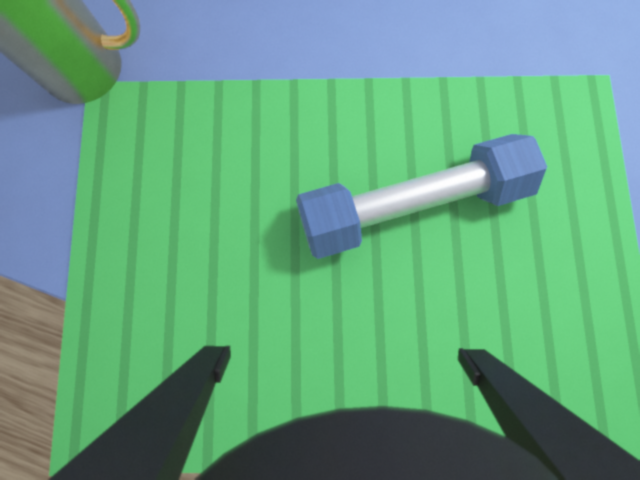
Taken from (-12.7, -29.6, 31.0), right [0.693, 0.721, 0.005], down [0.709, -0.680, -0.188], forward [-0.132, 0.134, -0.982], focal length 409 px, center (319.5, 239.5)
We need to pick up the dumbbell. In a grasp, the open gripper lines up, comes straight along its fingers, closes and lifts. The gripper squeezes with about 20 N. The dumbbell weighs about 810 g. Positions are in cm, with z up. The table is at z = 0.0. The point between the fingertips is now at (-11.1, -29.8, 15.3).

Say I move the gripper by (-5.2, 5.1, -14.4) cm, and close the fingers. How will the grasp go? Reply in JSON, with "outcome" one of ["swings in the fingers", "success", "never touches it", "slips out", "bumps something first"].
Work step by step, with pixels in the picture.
Open fingertips: (276, 235) and (388, 237)
Their height above the table: 0.9 cm
Way in: clear.
The fingers overlap it by 3.0 cm from their tips.
Width at the pads: 4.0 cm
Once gripped, the pads press on it about 10° from head-on.
Weight: about 810 g
Center of mass: (417, 194)
That's more twist than the pads can resist.
Answer: {"outcome": "swings in the fingers"}
